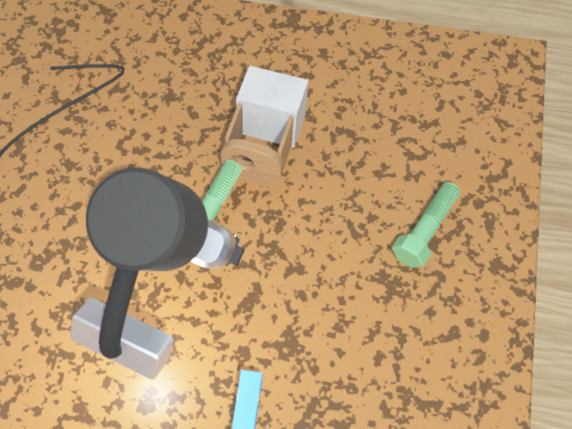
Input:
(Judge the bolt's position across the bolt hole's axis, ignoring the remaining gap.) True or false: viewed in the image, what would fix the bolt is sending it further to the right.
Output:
True

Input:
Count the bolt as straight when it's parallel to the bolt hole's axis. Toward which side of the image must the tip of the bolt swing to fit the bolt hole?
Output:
Left

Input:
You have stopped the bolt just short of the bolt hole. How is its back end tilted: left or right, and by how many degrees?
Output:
Left, 8°

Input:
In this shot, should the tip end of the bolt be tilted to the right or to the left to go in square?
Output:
It should be tilted to the left.
